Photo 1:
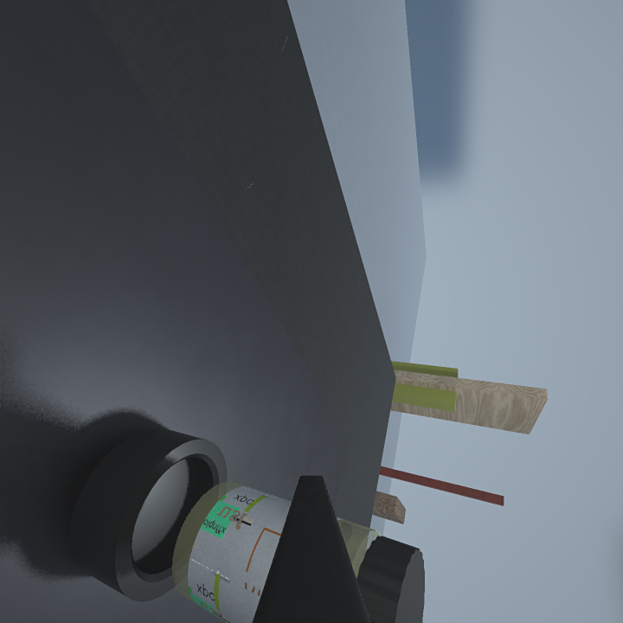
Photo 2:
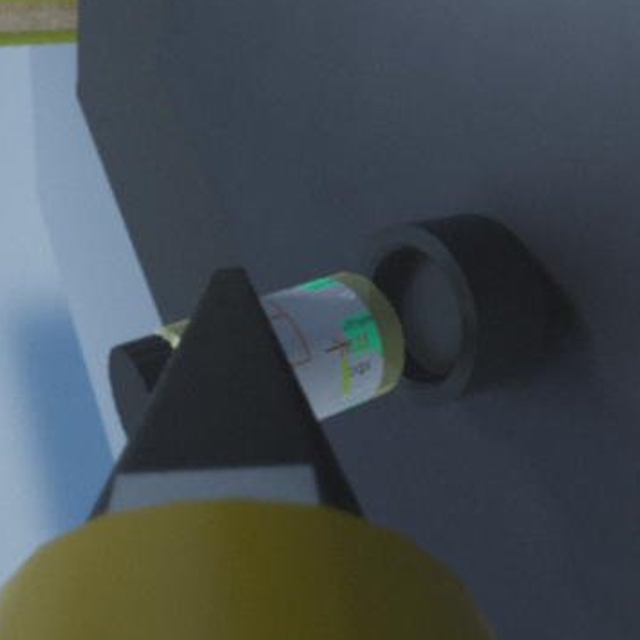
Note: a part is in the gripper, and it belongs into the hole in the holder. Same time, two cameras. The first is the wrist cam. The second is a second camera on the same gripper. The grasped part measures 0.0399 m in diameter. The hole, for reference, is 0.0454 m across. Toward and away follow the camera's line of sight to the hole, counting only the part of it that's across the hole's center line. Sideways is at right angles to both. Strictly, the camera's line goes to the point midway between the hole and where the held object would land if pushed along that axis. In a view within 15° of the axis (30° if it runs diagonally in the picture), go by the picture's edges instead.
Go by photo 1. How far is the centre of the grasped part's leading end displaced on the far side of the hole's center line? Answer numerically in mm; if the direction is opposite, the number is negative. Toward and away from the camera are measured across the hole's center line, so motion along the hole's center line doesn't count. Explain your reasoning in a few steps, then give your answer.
Photo 1: leading end at (211, 534), hole at (181, 513)
Photo 2: leading end at (362, 332), hole at (405, 317)
Let g be the gap along the axis, d the offset away from photo 1's camera, and s the offset downward in photo 1
s ≈ 2.8 mm
In photo 1 it looks 14.3 mm out along the axis: 0.8 g + 0.6 d - 0.01 s = 14.3
In photo 2 it looks 1.6 mm across the axis (down is positive): -0.93 d - 0.37 s = 1.6
Solving: g = 20.0 mm, d = -2.8 mm
Final answer: -2.8
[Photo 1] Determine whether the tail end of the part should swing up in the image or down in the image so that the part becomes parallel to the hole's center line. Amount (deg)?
1° up
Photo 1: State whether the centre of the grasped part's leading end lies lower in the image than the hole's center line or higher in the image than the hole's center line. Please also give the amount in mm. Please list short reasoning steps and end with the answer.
Leading end at (211, 534), hole at (181, 513)
Gap along the axis ≈ 20.0 mm
Pushed straight in, it lands at (174, 519)
Its miss has a component of 7.9 px down in the image
Scale that way ≈ 2.85 px/mm
Offset = 7.9 / 2.85 = 2.8 mm
Final answer: 2.8 mm lower
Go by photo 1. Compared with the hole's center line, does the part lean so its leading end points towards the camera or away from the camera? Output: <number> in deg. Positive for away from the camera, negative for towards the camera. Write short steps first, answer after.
Leading end at (211, 534)
50 mm back along its center line: (321, 584)
If it were straight, that would be at (327, 582)
The difference has a component of 4.7 px towards the camera
At about 0.83 px/mm, that's 4.7 / 0.83 = 5.7 mm
Its tail end leans asin(5.7 / 50) = 7° that way, so its leading end points away from the camera
Final answer: +7
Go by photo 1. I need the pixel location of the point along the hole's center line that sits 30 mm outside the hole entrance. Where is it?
(238, 536)
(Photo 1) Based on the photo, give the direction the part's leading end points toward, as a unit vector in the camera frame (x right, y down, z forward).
[-0.86, 0.00, 0.51]
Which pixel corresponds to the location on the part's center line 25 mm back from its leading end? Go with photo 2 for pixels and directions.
(297, 355)
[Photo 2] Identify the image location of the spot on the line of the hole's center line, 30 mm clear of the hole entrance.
(327, 335)
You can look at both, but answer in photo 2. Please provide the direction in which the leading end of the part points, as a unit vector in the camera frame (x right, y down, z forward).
[0.89, -0.28, 0.37]
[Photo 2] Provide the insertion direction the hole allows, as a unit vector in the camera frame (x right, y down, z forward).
[0.93, -0.19, 0.30]
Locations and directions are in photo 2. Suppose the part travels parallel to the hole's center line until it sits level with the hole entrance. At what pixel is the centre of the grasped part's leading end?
(413, 320)
